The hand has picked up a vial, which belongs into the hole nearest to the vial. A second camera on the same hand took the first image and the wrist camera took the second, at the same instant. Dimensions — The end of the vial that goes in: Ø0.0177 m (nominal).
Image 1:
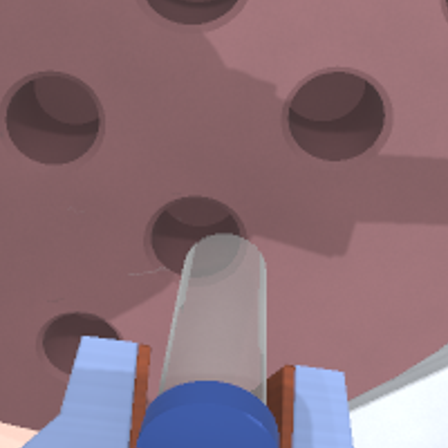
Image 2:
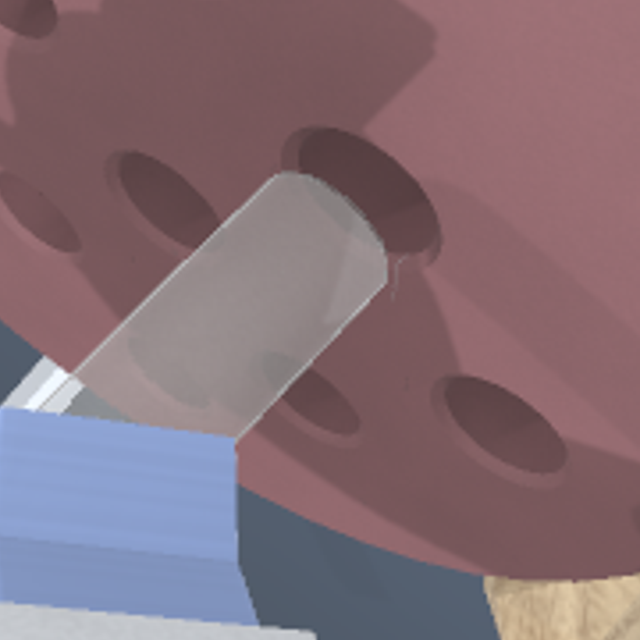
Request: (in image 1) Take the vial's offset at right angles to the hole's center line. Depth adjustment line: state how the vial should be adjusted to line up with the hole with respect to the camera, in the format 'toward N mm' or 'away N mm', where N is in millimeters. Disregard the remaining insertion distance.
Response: toward 1 mm
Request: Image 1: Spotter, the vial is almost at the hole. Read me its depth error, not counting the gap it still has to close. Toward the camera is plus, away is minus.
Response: -1 mm
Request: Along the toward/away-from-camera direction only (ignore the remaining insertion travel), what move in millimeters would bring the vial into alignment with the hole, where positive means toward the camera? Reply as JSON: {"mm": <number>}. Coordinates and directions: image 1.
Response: {"mm": 1}
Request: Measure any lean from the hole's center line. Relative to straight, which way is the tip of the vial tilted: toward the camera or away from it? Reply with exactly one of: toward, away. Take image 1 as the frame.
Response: away
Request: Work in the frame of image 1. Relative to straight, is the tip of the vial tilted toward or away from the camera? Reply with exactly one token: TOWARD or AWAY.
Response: AWAY
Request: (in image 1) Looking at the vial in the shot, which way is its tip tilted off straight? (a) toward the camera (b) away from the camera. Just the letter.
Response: b
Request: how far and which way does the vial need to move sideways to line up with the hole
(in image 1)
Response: 7 mm left
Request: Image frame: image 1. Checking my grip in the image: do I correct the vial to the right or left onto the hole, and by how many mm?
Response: Left, 7 mm
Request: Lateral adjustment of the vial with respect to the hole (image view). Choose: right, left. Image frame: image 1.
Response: Left
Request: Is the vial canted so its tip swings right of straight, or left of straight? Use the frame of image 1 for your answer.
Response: Right
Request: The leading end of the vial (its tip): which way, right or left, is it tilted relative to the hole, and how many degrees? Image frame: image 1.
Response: Right, 3°
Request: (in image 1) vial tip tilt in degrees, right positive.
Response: 3
